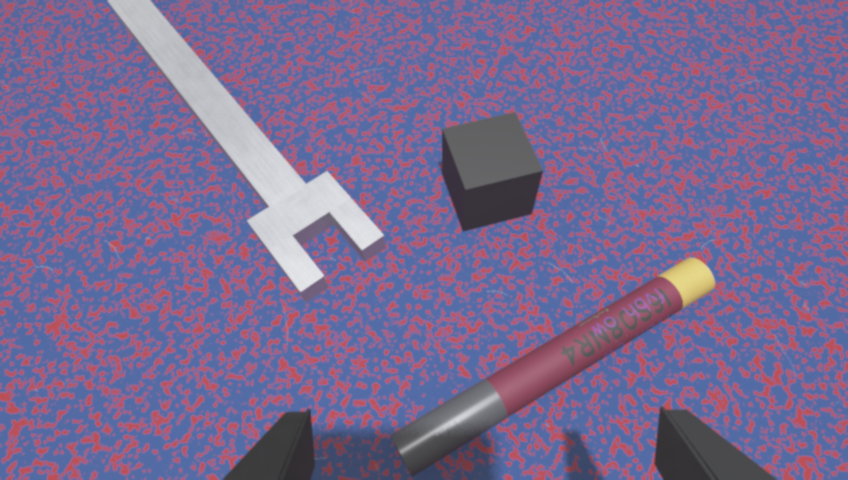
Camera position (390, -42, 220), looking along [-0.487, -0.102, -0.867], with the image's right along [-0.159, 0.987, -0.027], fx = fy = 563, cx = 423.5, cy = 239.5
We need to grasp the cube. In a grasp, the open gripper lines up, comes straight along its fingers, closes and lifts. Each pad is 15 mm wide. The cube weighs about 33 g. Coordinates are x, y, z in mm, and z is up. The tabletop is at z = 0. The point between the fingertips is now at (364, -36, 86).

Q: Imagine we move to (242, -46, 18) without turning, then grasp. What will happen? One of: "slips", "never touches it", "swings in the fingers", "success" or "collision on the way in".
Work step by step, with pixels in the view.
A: Open fingertips: (393, 179) and (571, 176)
Their height above the table: 18 mm
Way in: clear.
The fingers overlap it by 23 mm from their tips.
Width at the pads: 36 mm
Once gripped, the pads press on it about 5° from head-on.
Weight: about 33 g
Center of mass: (488, 172)
The pads can hold that.
Answer: success

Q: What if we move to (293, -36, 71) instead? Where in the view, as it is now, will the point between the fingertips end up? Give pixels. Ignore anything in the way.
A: (504, 212)

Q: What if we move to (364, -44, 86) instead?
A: (451, 431)

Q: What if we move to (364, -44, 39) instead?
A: (449, 462)

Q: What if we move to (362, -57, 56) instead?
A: (405, 441)
